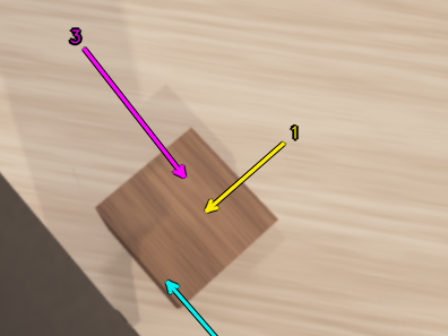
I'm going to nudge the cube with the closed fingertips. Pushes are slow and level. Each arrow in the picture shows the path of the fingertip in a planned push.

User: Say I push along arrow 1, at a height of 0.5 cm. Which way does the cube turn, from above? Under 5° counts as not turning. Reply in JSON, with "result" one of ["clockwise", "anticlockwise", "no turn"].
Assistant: {"result": "no turn"}
